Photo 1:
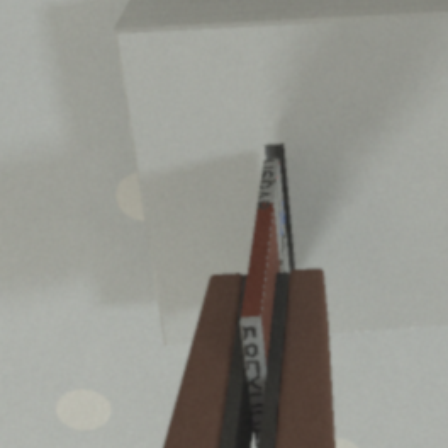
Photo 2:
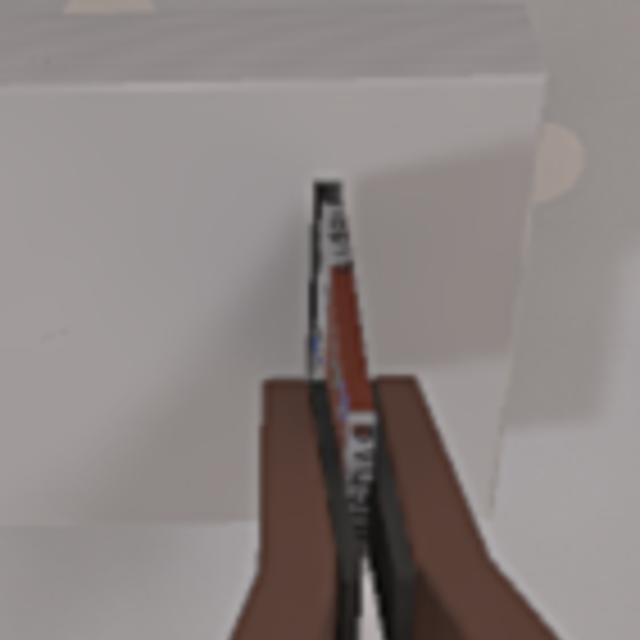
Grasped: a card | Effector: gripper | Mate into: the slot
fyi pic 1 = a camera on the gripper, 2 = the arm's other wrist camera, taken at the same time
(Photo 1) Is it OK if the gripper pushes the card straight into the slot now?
Yes. It's lined up and straight, so slide it straight in.
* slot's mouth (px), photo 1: (281,217)
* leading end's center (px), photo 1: (278,230)
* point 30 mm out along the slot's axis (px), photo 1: (264,373)
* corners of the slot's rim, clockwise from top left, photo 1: (264,144), (284,143), (296,284), (278,286)
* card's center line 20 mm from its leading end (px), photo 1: (267,331)
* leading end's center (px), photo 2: (327,307)
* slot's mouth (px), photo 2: (323,289)
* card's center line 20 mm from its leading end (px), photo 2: (343,440)
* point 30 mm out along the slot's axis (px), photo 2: (349,492)
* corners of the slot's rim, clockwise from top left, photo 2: (313,181), (343,180), (332,388), (305,388)
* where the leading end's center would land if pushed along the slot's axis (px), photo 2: (325,288)
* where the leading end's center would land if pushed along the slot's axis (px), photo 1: (279,217)
